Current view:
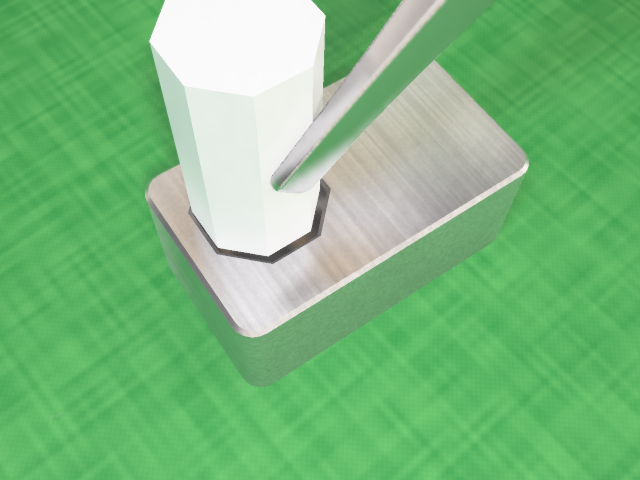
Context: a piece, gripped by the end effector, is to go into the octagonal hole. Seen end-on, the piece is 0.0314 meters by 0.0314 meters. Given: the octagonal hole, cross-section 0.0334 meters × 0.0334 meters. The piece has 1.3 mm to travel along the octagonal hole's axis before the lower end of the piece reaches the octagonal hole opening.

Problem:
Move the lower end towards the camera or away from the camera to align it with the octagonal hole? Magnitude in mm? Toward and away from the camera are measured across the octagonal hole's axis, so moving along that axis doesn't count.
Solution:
0.5 mm away
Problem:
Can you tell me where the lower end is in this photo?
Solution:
[256, 200]
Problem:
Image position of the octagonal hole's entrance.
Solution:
[260, 200]
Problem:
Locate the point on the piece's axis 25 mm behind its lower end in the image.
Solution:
[250, 143]
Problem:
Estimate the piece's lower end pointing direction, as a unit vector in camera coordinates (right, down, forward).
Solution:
[-0.02, 0.48, 0.88]
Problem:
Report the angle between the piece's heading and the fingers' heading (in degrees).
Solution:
44
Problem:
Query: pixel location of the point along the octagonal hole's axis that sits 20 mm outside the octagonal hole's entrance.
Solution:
[255, 157]
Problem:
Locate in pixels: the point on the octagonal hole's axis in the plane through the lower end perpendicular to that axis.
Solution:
[259, 198]
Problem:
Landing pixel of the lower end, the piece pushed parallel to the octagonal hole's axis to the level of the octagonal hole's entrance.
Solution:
[256, 202]
